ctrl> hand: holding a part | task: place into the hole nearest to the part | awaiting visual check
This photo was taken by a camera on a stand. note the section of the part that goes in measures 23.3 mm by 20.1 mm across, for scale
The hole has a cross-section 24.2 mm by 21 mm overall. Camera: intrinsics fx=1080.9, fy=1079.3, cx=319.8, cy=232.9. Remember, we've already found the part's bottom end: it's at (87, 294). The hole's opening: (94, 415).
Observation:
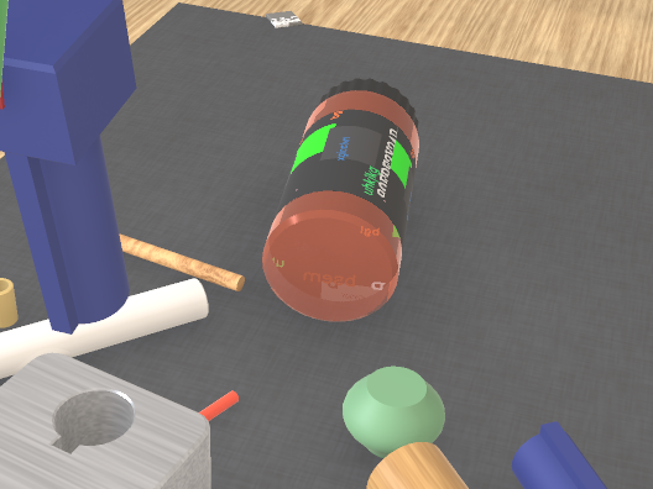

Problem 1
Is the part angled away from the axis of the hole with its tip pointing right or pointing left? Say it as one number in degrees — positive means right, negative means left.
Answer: 5
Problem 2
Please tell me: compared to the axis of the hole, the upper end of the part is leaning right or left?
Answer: Left
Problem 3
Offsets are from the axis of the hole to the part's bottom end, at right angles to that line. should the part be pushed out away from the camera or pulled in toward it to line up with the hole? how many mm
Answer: pushed out away from the camera, 4.6 mm
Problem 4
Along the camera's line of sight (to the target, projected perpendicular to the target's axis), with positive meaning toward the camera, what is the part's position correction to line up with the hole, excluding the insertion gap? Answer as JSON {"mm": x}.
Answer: {"mm": -4.6}
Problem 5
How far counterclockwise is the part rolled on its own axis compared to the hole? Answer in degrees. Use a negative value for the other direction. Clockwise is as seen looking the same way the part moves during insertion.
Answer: 11
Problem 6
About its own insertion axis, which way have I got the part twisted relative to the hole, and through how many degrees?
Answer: Counterclockwise, through 11 degrees.
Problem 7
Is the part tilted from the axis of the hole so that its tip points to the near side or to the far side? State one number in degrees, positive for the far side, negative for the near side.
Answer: 6
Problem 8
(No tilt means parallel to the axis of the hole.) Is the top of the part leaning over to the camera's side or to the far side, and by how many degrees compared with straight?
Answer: To the camera's side, 6 degrees.
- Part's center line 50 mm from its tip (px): (49, 126)
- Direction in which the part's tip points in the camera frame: [0.02, 0.75, 0.66]
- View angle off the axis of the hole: 46 degrees
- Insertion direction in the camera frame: [-0.04, 0.82, 0.56]
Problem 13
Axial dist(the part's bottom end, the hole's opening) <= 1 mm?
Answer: No
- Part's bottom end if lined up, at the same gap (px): (80, 283)
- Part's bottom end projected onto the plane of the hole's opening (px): (100, 427)
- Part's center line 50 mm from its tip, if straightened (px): (70, 110)
